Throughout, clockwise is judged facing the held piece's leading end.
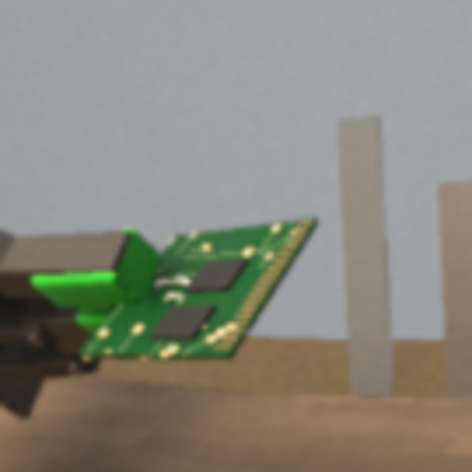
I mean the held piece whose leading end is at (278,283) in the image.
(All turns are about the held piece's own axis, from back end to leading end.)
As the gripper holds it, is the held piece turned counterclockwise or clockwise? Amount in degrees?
17 degrees clockwise

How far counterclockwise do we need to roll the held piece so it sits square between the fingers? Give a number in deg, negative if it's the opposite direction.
17
